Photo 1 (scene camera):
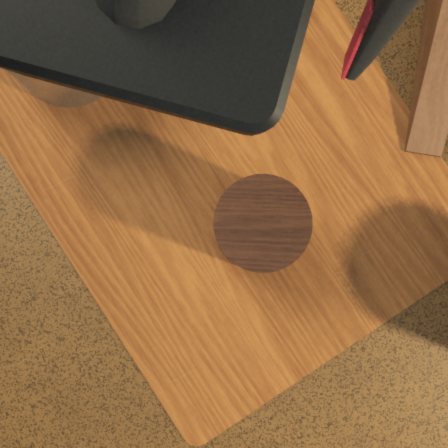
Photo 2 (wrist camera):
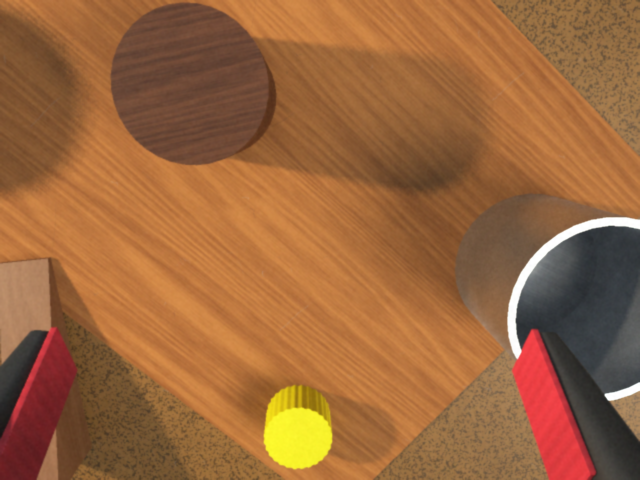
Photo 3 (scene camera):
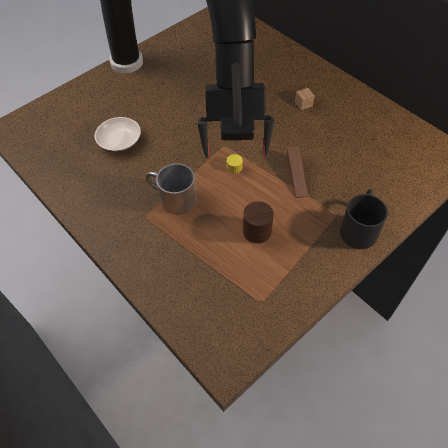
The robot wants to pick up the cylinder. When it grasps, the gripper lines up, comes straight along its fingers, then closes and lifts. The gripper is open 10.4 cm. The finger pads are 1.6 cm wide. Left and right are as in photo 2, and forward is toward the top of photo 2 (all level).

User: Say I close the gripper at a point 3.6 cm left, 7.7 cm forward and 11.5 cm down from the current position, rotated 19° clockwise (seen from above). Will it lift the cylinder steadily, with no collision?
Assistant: Yes.
